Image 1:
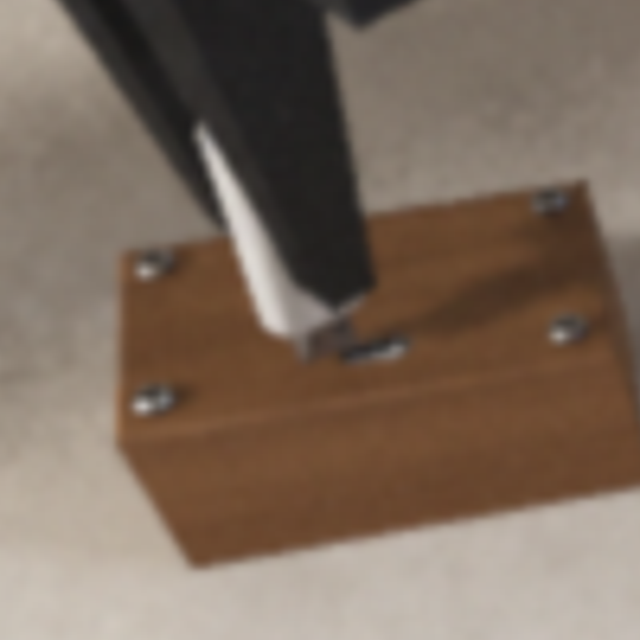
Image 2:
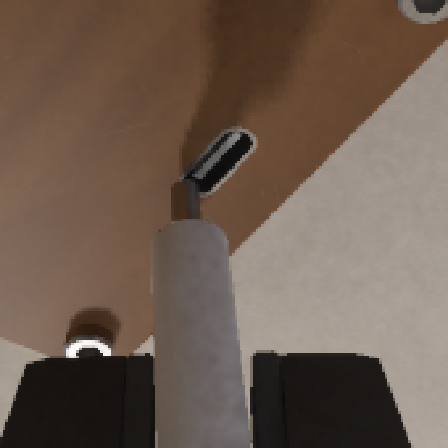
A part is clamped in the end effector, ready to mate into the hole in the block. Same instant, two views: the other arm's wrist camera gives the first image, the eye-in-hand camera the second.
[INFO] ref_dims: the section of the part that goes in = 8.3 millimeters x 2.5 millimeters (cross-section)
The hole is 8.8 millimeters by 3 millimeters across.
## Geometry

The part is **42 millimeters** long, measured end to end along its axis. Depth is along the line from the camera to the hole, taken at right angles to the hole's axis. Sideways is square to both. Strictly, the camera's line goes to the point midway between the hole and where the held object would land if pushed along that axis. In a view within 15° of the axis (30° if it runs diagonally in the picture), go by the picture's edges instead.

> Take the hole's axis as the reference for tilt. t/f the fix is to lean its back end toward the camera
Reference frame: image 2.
false
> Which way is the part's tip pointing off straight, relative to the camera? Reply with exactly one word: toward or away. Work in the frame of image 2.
away
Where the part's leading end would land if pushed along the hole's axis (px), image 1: (332,358)
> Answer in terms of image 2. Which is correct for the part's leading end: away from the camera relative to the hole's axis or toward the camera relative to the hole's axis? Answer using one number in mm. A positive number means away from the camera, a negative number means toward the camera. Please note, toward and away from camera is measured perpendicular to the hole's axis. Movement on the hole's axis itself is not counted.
4.7
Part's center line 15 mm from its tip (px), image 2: (195,359)
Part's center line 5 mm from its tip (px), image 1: (319,320)
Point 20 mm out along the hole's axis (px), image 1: (321,228)
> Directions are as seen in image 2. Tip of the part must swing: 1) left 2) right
2
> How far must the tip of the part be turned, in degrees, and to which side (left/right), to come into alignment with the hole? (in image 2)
4 degrees, right
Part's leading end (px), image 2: (185,213)
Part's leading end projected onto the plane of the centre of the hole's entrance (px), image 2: (185,199)
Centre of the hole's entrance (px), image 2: (217,162)
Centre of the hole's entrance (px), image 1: (374,350)
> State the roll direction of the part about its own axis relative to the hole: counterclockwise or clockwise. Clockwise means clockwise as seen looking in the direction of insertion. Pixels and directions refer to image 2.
Counterclockwise
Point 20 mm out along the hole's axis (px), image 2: (222,377)
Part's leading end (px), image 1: (328,349)
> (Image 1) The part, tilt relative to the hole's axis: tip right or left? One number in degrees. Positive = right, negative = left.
-6
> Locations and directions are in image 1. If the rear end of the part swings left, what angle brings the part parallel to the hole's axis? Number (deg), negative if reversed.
6
